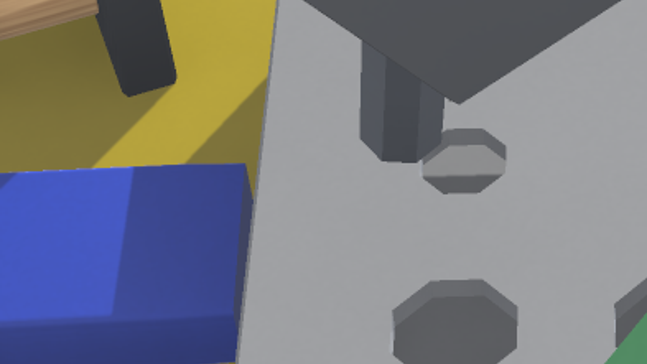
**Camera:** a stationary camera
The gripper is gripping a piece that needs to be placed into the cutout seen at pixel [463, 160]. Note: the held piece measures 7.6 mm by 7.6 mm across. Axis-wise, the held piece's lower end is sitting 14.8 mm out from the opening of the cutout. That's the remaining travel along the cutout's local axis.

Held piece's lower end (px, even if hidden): x=401, y=128
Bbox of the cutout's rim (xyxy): [419, 128, 506, 193]
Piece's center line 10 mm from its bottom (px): x=403, y=80
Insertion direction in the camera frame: [-0.01, 0.68, 0.73]
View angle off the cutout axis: 41 degrees
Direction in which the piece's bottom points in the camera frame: [-0.15, 0.46, 0.88]
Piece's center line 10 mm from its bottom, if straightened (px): x=390, y=55
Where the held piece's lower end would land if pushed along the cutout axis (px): x=416, y=229
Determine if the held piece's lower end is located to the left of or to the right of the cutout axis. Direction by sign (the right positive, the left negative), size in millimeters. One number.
-5.4
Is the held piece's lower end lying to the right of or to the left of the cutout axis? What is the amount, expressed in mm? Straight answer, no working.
5.4 mm left
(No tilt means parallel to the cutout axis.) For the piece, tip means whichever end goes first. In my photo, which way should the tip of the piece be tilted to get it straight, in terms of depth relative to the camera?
Toward the camera
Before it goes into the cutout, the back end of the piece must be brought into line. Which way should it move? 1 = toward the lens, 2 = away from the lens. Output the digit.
2
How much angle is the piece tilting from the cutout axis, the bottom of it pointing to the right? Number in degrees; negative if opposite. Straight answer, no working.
-5
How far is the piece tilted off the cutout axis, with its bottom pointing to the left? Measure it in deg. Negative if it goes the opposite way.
5
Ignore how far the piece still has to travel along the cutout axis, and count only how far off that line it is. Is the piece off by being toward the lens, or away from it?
Toward the lens, 7.9 mm.
